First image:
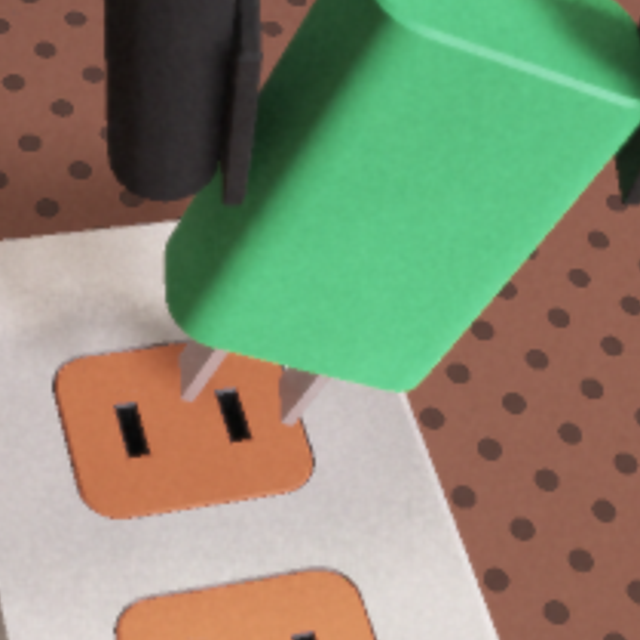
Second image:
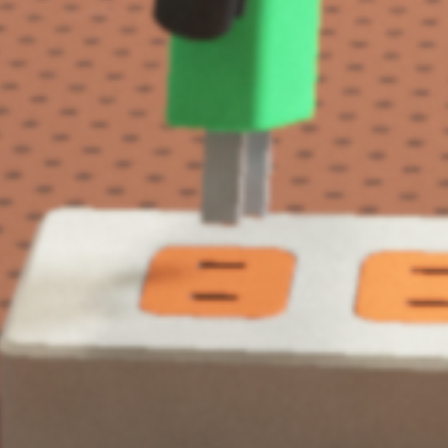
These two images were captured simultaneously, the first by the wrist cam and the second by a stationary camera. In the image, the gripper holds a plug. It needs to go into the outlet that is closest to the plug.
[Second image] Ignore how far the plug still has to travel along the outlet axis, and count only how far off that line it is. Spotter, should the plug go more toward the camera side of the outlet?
Yes
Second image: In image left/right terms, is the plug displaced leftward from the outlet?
No
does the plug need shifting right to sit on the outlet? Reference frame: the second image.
no
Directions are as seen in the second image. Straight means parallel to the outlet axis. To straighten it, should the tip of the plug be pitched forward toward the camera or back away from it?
The tip should be pitched back away from the camera.
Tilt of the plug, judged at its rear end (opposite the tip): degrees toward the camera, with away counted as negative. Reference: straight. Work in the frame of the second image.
-16°
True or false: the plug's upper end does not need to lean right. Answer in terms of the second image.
true
